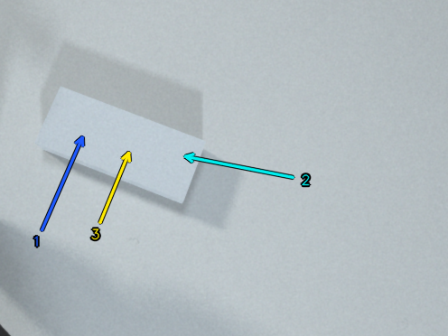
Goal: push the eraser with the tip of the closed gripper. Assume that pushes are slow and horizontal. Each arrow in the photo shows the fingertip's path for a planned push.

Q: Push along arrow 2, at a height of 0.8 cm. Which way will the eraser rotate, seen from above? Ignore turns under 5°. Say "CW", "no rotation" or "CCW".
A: no rotation
